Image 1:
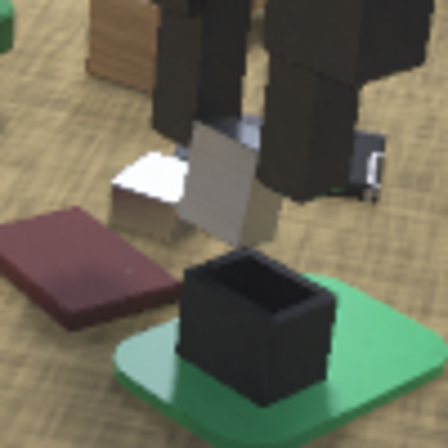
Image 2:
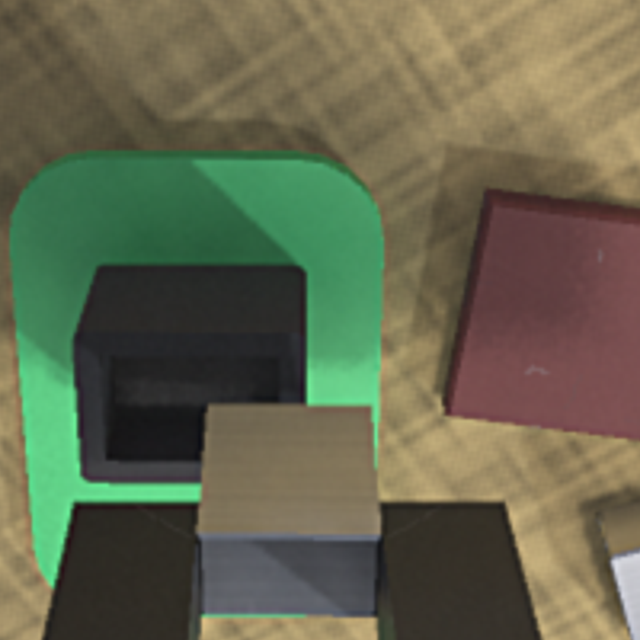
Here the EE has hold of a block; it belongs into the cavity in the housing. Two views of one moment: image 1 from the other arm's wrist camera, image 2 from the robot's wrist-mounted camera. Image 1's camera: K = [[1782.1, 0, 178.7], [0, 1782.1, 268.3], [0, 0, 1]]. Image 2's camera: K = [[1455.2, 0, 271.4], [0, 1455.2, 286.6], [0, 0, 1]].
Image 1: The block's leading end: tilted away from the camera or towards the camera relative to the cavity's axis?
towards
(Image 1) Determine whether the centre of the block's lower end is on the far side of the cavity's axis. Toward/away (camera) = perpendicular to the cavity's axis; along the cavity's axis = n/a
yes
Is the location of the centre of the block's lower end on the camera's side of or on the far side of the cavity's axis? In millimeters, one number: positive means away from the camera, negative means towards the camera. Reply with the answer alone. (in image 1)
+7
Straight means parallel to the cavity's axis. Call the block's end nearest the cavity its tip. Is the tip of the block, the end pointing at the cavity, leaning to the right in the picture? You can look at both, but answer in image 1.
No
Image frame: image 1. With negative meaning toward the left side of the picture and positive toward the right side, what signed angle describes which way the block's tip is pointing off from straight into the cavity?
-6°
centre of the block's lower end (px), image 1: (224, 230)
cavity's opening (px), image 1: (260, 283)
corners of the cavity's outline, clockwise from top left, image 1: (201, 272), (248, 254), (320, 294), (273, 314)
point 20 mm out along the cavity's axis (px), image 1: (272, 191)
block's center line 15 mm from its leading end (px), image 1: (240, 158)
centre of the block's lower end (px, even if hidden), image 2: (289, 442)
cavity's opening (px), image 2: (191, 410)
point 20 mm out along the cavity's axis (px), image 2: (176, 509)
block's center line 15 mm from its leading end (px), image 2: (289, 540)
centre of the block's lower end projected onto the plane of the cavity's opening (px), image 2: (290, 410)
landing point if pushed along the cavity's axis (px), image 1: (220, 261)
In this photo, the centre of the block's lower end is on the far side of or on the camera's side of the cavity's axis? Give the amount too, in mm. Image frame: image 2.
1 mm to the camera's side
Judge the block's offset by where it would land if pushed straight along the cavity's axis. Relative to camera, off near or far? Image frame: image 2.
Near
